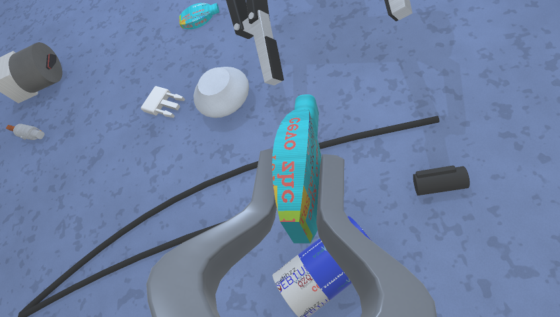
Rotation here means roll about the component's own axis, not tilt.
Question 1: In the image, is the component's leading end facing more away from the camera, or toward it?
away

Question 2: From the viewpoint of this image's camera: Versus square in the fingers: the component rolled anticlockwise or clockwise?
anticlockwise
